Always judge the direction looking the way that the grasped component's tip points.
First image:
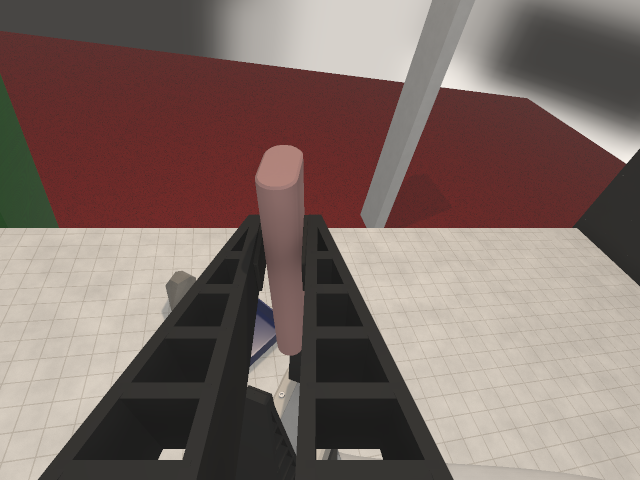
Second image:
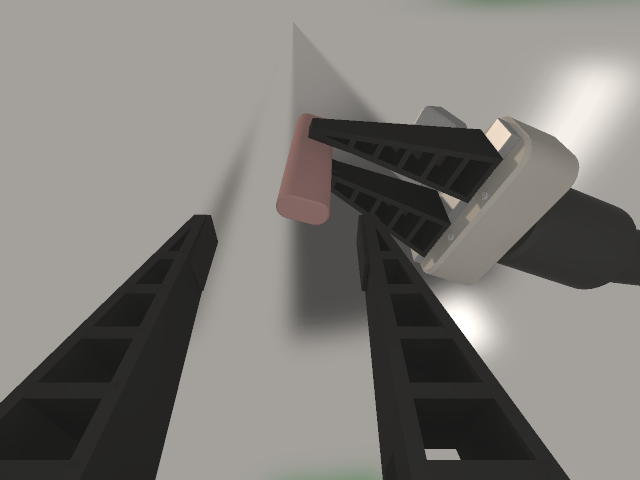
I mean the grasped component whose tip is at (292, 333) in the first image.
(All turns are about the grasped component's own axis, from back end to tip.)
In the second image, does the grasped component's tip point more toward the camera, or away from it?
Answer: toward
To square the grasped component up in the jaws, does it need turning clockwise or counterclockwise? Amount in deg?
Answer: counterclockwise, 6°
